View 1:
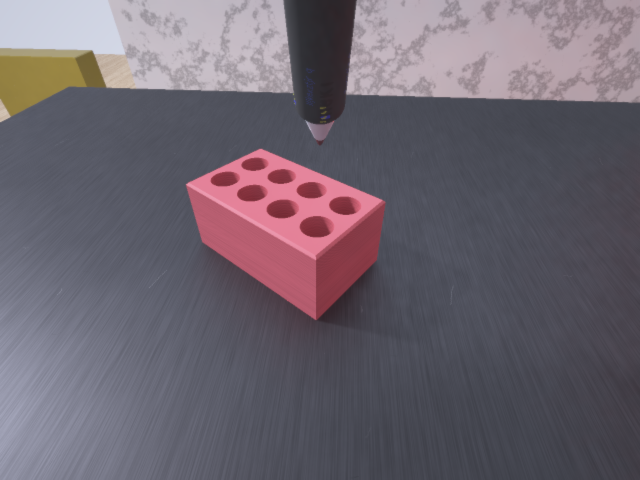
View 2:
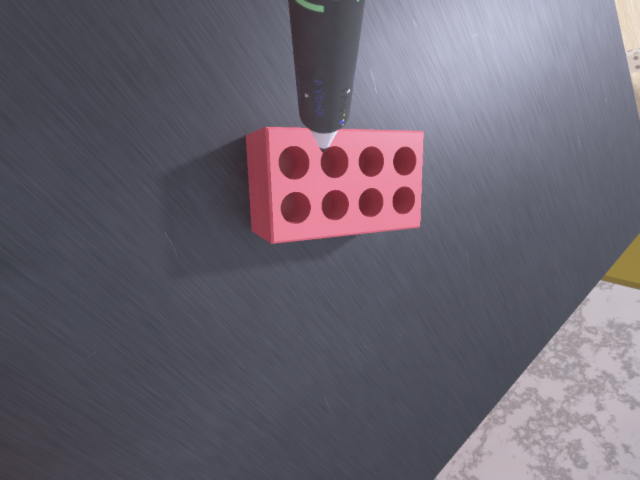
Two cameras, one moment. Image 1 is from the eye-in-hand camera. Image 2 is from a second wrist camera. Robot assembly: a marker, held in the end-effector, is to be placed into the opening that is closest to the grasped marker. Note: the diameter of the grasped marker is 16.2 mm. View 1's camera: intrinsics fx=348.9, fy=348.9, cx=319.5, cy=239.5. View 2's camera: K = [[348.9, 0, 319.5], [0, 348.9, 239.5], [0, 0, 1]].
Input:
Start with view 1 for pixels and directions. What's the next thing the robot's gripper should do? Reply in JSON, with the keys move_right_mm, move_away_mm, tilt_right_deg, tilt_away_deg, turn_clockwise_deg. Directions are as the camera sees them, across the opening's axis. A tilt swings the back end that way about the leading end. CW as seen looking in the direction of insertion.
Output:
{"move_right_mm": -1.2, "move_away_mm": 5.6, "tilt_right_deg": 0, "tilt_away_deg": 35, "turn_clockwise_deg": 0}

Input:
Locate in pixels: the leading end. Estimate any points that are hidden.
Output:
(320, 143)

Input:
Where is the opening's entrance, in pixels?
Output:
(317, 226)

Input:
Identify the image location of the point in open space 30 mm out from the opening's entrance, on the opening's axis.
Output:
(316, 171)

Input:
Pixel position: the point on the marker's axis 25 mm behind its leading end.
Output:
(320, 103)

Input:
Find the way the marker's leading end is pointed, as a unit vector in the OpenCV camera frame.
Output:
[0.00, 0.25, 0.97]

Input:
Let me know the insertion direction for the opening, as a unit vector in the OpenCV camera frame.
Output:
[0.00, 0.76, 0.65]

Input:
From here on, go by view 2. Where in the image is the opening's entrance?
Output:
(294, 162)

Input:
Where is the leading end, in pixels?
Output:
(323, 151)

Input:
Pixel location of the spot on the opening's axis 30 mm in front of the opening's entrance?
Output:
(318, 161)

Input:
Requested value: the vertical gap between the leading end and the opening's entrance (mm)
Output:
45.7

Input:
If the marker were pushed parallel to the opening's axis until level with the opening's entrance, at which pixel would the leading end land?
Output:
(285, 155)

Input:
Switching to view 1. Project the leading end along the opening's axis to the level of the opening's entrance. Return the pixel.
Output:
(319, 233)
